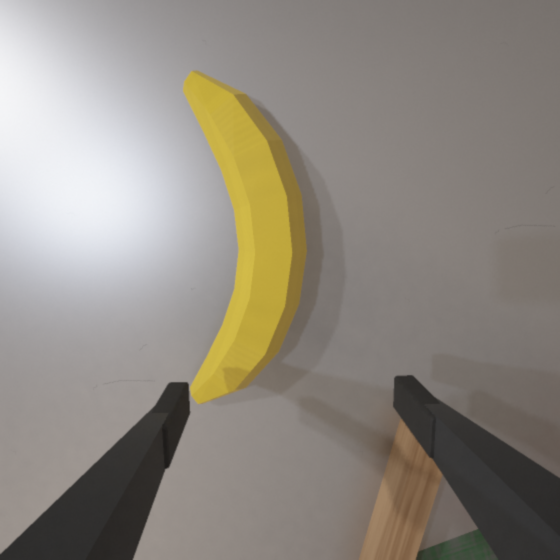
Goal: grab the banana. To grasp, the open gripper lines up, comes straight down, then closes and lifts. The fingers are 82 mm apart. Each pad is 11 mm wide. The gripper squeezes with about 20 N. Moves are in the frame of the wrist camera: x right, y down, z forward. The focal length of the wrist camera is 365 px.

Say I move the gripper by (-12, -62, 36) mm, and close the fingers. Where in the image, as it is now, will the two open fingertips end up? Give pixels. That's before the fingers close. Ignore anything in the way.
(184, 248) and (348, 246)

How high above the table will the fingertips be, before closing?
8 mm

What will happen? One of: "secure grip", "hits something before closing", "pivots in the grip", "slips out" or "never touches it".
secure grip
